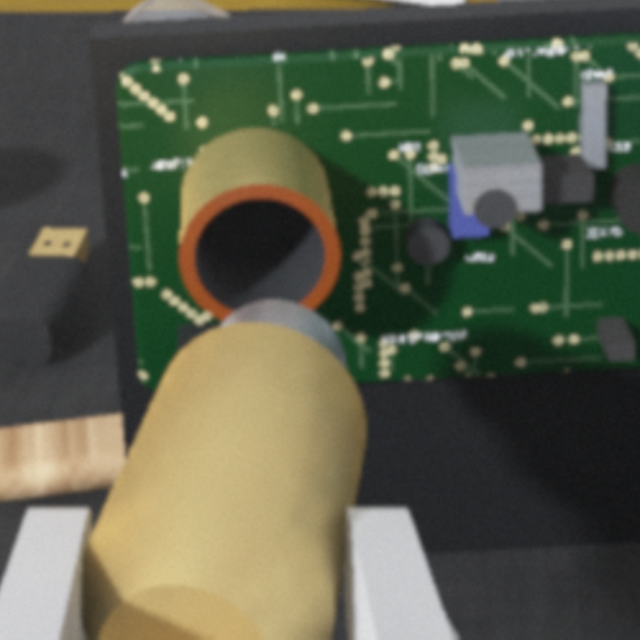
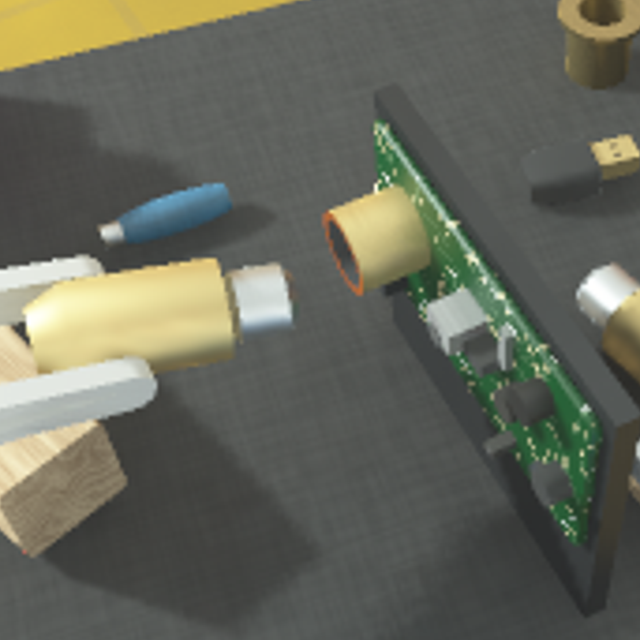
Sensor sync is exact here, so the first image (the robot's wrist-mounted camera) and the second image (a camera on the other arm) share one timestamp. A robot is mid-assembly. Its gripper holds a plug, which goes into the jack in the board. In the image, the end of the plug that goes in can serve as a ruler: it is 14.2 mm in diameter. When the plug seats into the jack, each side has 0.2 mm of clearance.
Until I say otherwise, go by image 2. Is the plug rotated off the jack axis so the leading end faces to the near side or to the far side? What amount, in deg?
near side, 2°

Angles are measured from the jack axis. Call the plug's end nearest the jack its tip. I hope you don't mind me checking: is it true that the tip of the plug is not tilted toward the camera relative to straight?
No

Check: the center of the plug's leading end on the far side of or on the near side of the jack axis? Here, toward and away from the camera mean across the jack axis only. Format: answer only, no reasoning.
far side

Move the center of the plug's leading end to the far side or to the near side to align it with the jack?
near side

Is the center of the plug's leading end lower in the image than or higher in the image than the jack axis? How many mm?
lower, 4 mm

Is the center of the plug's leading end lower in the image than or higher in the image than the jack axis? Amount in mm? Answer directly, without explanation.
lower, 4 mm

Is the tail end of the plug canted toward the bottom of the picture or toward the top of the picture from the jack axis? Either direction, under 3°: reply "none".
up

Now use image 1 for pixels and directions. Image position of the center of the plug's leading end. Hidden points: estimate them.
(280, 354)

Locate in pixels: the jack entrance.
(259, 257)

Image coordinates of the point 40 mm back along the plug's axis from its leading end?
(210, 583)

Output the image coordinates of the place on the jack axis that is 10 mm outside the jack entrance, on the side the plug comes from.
(263, 304)

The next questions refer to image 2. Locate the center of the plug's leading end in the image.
(293, 296)

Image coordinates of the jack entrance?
(343, 253)

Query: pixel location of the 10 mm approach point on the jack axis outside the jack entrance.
(297, 272)

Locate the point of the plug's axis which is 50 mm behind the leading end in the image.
(32, 341)

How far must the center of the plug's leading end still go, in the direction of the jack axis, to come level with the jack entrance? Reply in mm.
12 mm

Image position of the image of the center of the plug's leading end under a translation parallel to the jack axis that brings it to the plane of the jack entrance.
(348, 274)

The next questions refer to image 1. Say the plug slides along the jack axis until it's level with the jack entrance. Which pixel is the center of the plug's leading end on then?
(275, 294)

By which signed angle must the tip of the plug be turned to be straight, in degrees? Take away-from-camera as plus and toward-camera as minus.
-7°

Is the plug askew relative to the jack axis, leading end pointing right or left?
right
